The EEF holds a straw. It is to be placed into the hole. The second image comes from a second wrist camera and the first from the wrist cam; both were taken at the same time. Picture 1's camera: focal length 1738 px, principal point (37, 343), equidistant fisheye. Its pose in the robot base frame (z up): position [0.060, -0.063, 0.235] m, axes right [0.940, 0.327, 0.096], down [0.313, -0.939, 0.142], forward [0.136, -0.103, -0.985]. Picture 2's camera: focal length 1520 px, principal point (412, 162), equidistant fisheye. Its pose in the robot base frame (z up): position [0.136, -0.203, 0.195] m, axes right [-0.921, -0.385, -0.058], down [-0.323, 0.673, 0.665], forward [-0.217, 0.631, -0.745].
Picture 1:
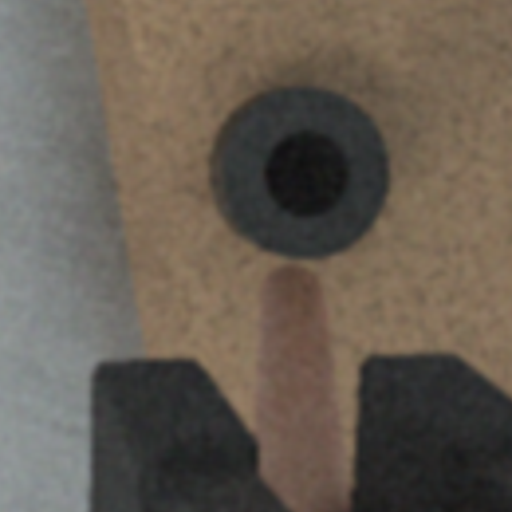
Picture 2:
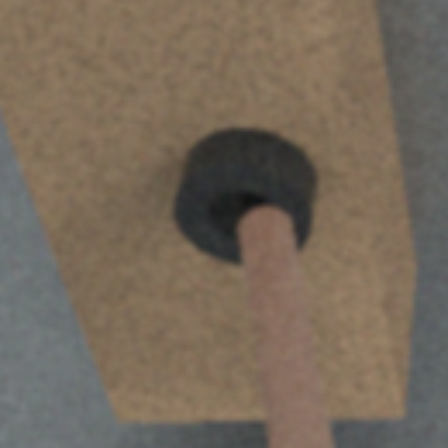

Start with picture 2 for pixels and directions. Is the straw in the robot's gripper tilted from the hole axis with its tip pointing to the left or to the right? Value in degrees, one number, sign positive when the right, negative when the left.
-12

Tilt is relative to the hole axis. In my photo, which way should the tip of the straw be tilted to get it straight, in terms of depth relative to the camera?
Toward the camera

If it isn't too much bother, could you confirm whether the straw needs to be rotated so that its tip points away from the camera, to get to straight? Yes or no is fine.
No

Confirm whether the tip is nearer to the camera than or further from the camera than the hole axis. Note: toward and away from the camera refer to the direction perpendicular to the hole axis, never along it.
Nearer
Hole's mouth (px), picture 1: (307, 174)
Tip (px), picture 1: (291, 296)
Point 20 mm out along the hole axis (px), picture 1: (355, 183)
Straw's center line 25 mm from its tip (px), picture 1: (294, 350)
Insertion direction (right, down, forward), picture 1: [-0.10, -0.14, 0.99]
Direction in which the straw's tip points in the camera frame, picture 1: [0.13, -0.23, 0.96]
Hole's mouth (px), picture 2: (242, 216)
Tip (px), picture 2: (265, 228)
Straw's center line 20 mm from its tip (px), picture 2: (282, 336)
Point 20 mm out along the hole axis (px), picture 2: (221, 322)
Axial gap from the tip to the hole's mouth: 14.2 mm
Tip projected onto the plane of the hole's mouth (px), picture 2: (278, 154)
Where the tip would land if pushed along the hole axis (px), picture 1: (262, 281)

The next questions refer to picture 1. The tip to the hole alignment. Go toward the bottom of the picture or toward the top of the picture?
Up

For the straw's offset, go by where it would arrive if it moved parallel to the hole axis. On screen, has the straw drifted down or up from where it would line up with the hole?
Down
